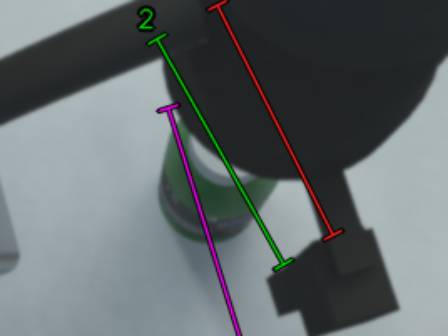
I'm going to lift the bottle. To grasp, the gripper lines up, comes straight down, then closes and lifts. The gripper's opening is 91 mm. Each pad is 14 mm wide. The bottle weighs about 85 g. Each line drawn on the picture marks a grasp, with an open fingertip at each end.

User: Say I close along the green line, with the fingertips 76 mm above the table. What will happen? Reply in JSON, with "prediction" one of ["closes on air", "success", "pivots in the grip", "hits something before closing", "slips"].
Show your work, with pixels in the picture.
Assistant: Open fingertips: (157, 39) and (283, 264)
Way in: clear.
The fingers overlap it by 26 mm from their tips.
Width at the pads: 35 mm
Once gripped, the pads press on it about 25° from head-on.
Weight: about 85 g
Center of mass: (218, 170), 2 mm horizontally from the middle of where it's gripped
The pads can hold that.
Answer: {"prediction": "success"}
